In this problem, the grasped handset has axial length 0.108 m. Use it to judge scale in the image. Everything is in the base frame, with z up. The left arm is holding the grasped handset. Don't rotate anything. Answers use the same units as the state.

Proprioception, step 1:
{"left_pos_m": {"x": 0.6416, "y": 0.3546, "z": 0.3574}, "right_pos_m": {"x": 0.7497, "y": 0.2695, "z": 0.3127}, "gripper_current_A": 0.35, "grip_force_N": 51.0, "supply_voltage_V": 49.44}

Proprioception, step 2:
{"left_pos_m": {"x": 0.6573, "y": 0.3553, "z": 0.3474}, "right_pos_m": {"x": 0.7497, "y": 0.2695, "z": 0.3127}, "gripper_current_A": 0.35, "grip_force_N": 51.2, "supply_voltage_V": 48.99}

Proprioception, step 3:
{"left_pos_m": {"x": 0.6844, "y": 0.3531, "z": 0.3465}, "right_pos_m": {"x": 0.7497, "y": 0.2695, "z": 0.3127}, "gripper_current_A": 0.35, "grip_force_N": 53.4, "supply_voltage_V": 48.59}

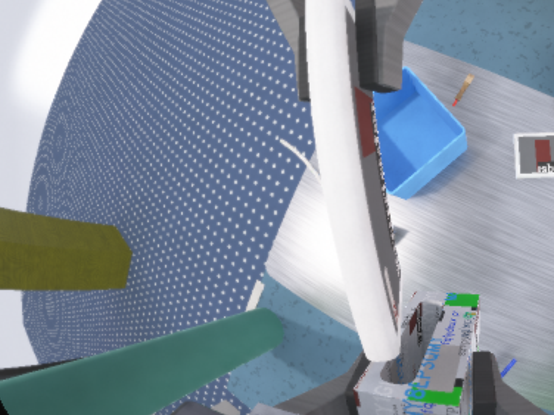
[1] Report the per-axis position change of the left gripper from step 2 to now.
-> {"x": 0.0271, "y": -0.0022, "z": -0.0009}

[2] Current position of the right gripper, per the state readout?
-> {"x": 0.7497, "y": 0.2695, "z": 0.3127}
